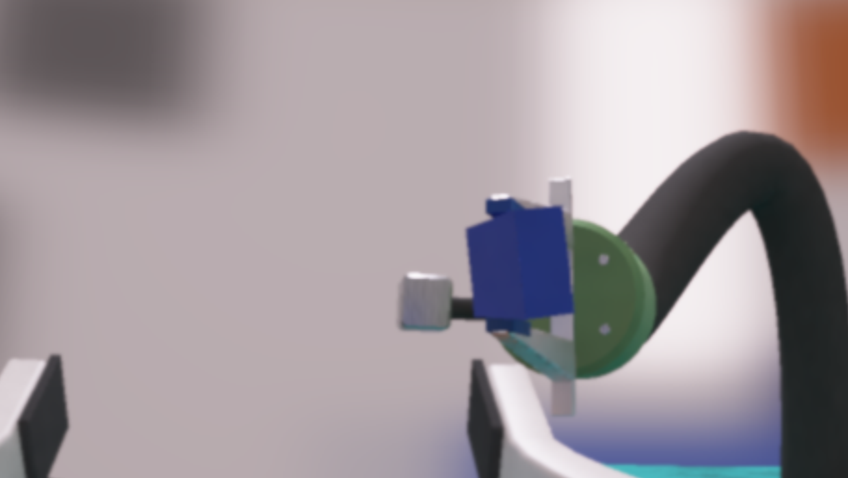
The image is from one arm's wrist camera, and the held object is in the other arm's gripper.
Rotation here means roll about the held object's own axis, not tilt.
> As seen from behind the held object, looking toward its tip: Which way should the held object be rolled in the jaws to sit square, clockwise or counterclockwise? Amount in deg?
7 degrees counterclockwise
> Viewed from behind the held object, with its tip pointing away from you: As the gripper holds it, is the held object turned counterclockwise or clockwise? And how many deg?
7 degrees clockwise
